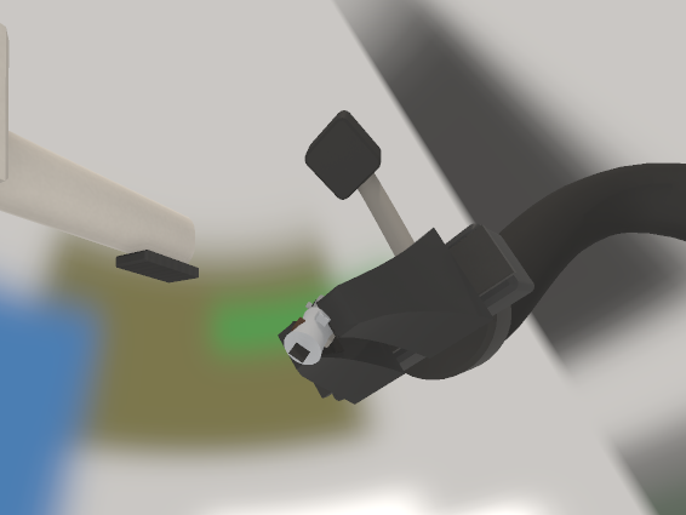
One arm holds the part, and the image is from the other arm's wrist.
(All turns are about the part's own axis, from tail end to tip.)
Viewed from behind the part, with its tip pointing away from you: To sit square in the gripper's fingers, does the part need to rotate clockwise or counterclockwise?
Counterclockwise
